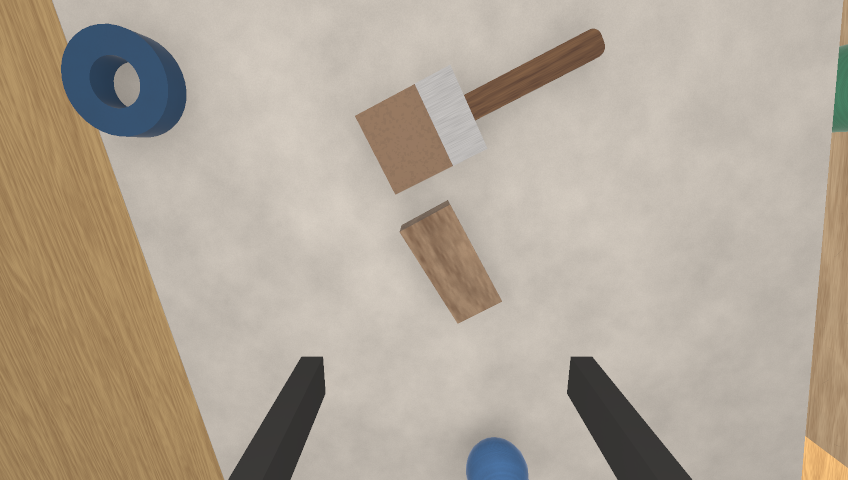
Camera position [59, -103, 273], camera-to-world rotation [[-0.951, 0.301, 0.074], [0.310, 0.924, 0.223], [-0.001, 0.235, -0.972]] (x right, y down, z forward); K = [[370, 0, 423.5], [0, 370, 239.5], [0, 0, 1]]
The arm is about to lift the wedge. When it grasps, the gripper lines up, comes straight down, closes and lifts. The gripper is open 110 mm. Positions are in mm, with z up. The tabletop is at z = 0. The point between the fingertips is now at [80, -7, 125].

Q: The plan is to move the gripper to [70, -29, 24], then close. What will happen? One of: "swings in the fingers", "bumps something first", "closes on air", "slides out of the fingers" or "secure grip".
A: closes on air

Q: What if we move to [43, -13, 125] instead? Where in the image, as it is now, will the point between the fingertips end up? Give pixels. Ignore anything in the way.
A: [522, 339]

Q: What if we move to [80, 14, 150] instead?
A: [465, 456]
